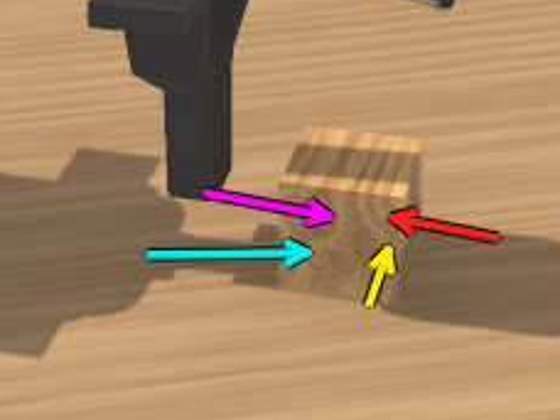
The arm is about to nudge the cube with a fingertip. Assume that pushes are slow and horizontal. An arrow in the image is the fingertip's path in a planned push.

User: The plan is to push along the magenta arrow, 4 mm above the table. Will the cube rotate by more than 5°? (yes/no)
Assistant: yes
